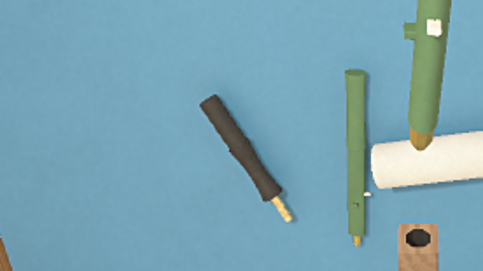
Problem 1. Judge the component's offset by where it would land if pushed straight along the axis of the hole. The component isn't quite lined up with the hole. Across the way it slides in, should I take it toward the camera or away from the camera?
toward
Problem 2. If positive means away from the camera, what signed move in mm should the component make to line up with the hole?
-2.2 mm
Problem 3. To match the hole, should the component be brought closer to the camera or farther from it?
Closer
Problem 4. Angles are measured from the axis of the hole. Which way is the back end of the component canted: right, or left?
It's canted right.
